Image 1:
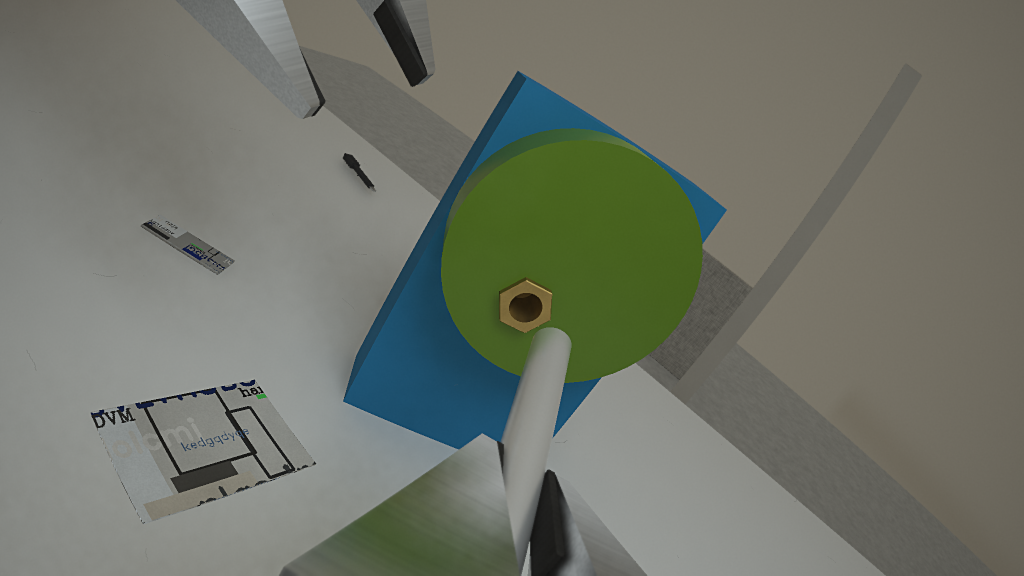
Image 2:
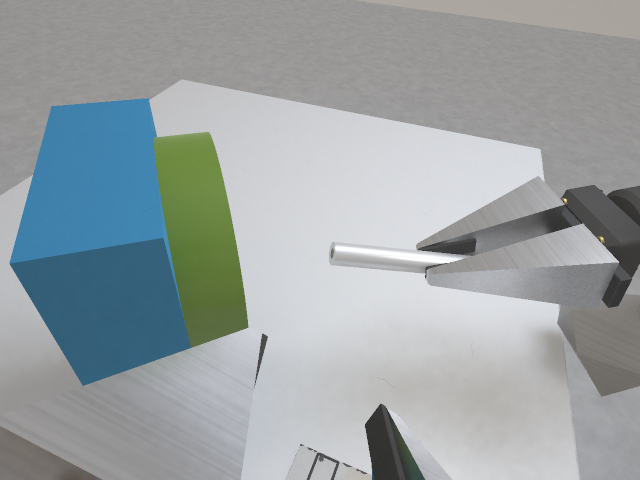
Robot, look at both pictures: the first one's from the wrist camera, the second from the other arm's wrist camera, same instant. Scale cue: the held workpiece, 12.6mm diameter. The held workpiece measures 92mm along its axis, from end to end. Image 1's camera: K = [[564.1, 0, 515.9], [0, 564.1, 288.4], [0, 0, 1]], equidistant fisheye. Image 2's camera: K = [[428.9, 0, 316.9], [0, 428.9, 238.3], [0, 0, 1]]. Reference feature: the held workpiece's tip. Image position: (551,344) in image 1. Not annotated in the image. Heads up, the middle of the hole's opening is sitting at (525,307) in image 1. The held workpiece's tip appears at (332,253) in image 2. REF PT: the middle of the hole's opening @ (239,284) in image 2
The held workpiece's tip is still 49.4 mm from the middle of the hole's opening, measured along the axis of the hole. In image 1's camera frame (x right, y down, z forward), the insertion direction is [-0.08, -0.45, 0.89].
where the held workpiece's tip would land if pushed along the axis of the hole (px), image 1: (535,277)

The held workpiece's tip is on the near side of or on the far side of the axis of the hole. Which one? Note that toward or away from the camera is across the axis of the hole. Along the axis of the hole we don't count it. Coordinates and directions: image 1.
near side

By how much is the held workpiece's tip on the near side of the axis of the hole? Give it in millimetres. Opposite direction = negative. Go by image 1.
12.6

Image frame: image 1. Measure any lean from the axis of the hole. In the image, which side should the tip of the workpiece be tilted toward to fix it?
Left

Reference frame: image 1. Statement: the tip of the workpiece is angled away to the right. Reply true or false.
true
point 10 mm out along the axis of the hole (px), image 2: (258,280)
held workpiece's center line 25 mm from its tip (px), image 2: (376,257)
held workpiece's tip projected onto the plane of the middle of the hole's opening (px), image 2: (239,271)
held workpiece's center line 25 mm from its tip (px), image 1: (538,394)
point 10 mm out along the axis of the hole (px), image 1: (528,320)

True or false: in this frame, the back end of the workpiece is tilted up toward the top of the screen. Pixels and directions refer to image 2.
False

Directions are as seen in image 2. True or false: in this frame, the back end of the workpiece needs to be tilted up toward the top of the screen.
True
